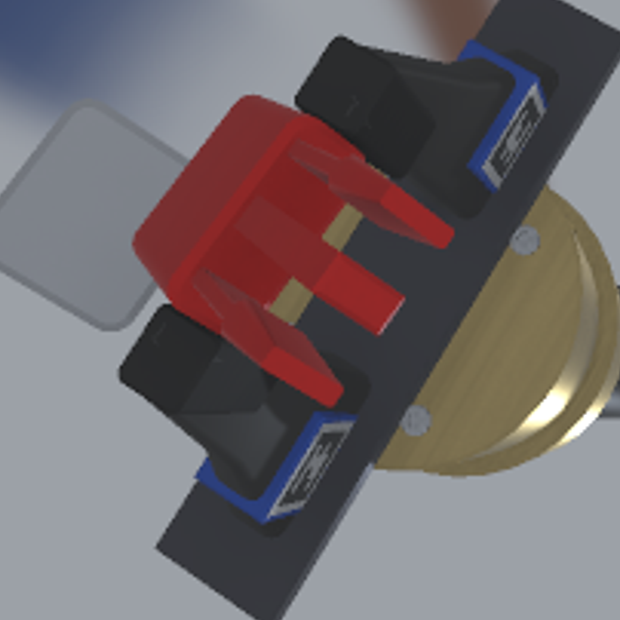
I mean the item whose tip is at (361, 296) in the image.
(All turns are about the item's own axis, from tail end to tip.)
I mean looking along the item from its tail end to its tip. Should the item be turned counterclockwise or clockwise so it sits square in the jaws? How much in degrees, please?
4° clockwise
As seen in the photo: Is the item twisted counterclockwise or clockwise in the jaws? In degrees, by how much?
4° clockwise
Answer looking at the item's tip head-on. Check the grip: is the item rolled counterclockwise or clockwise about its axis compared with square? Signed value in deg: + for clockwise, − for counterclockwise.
4
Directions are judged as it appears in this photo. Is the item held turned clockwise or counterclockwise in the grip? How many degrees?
4° clockwise
